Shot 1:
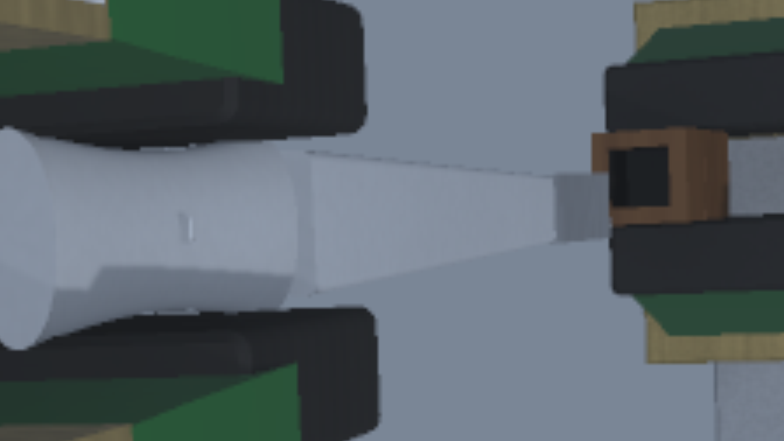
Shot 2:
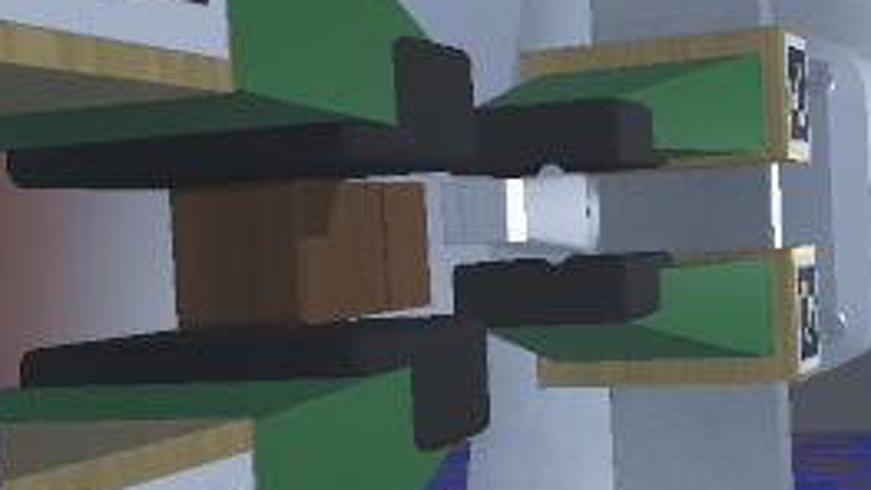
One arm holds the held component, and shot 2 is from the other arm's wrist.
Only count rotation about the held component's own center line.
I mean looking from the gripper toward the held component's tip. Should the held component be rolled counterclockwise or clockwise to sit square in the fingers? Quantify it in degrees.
0°
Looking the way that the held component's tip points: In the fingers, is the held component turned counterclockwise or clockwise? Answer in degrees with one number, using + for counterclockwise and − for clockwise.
0
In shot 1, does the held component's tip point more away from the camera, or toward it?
Away
